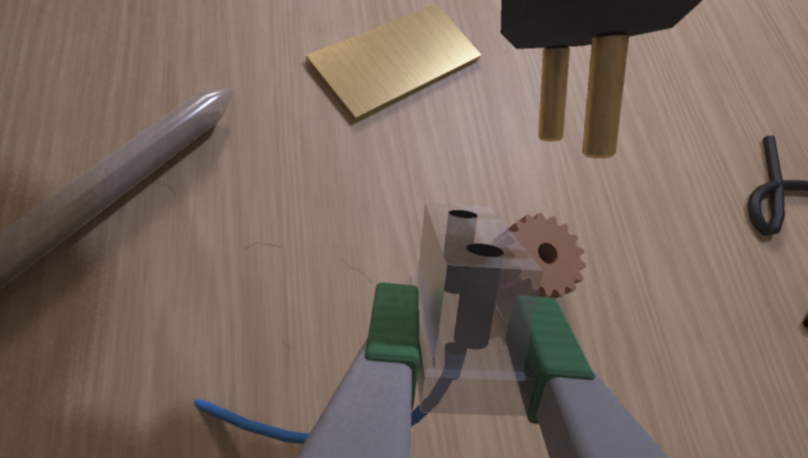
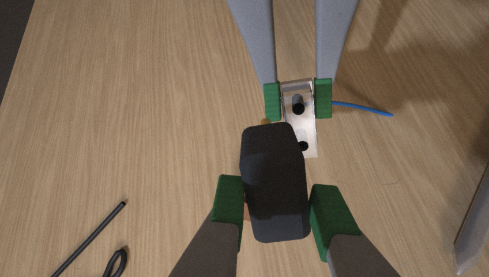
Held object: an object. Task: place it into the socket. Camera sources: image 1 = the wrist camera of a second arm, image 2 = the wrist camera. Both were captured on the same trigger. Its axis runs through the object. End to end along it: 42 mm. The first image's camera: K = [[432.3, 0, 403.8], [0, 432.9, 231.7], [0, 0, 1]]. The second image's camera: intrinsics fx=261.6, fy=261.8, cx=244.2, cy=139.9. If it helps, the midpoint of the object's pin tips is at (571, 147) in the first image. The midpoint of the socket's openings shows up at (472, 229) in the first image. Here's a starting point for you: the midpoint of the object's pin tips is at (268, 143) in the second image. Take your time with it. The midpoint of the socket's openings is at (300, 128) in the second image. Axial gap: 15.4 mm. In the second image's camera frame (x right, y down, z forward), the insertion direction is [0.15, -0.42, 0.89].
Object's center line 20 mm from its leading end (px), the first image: (582, 9)
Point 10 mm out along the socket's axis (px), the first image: (480, 172)
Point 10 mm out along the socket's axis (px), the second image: (301, 136)
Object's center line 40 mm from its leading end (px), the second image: (277, 201)
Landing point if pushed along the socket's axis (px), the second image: (270, 129)
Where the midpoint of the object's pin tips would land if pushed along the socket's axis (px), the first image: (552, 237)
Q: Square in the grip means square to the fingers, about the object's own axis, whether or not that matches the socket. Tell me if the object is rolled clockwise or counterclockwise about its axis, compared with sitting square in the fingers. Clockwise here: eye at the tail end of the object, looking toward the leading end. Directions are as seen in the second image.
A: Counterclockwise
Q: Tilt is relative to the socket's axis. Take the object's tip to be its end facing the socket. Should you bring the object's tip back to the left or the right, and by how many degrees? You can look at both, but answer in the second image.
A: The right, 7°
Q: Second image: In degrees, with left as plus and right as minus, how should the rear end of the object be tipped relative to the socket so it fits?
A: +7°
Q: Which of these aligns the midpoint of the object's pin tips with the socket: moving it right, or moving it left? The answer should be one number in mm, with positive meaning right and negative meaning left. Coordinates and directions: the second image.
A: 13.9
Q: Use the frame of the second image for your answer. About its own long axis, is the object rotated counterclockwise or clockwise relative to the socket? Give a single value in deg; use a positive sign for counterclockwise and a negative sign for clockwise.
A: -1
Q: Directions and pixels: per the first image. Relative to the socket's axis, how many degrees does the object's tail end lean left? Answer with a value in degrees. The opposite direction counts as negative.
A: 7
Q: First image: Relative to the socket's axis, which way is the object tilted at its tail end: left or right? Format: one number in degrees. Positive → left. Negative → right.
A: 7
